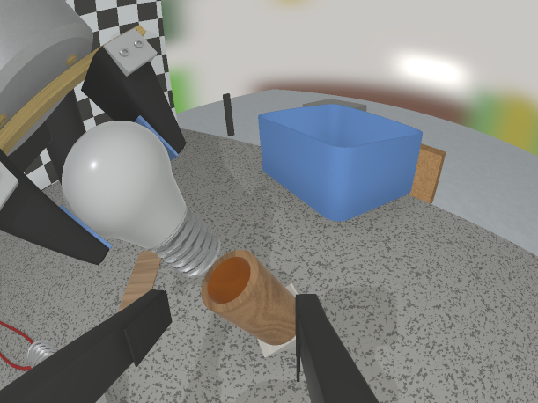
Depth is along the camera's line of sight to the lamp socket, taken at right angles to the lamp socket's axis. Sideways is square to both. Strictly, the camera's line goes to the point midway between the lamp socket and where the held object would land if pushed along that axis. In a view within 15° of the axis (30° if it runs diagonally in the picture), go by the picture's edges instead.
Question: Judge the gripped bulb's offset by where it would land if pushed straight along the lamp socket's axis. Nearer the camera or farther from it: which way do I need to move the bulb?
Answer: Nearer the camera.
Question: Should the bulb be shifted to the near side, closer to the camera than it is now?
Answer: Yes
